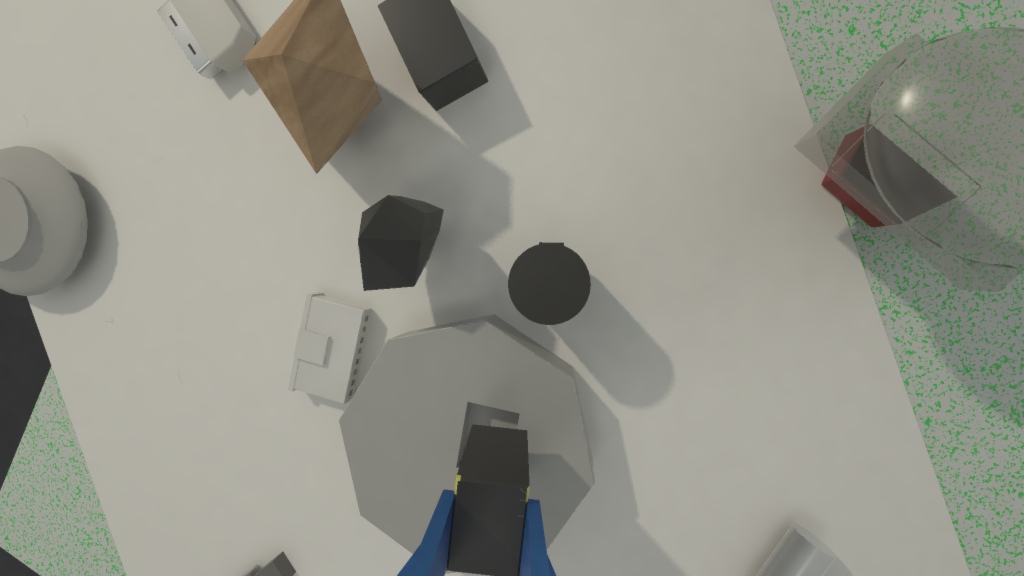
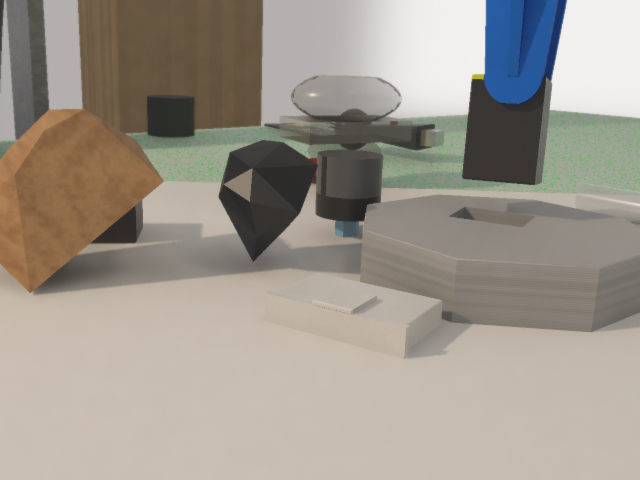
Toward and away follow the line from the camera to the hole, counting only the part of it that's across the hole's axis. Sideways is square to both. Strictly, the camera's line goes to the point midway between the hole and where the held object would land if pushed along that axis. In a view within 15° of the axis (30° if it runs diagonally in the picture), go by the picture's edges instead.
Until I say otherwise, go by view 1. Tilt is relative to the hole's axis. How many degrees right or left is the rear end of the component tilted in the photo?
6.7° right.

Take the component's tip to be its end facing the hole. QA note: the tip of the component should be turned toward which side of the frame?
Right

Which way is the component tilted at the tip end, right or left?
Left

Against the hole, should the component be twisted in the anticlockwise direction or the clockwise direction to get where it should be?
clockwise

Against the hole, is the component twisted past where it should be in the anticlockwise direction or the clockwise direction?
anticlockwise

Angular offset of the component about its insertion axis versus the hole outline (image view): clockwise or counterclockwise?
counterclockwise

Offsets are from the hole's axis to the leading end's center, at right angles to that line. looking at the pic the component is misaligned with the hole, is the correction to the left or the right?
to the left

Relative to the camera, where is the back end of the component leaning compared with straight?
Toward the camera

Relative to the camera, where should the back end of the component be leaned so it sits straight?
Away from the camera
